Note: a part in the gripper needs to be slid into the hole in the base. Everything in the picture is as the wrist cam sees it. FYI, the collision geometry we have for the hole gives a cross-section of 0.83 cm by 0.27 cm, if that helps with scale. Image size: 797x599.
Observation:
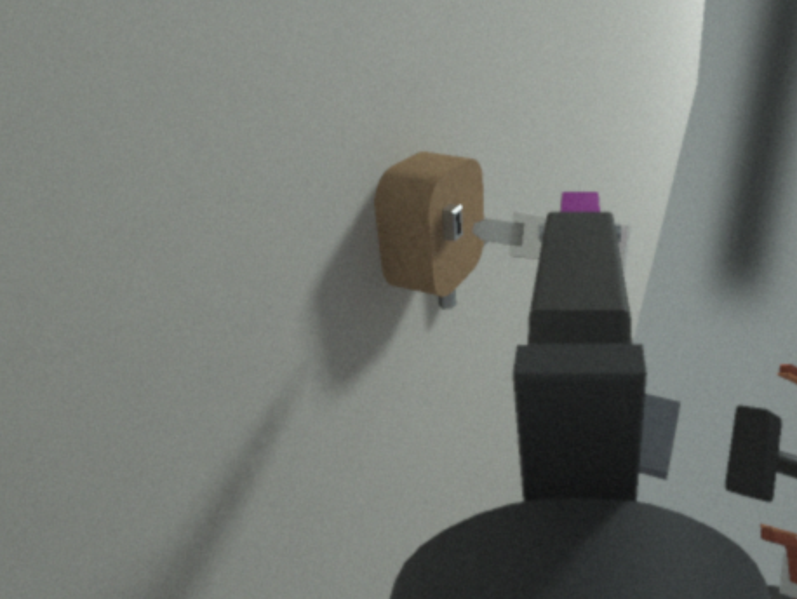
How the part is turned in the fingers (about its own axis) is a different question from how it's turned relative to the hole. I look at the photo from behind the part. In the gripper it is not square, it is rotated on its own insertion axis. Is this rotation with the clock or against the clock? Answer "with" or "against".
with
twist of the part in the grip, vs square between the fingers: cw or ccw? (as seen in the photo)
cw
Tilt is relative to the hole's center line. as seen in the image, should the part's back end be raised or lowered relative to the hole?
it should be lowered.
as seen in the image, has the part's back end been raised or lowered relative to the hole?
it's been raised.
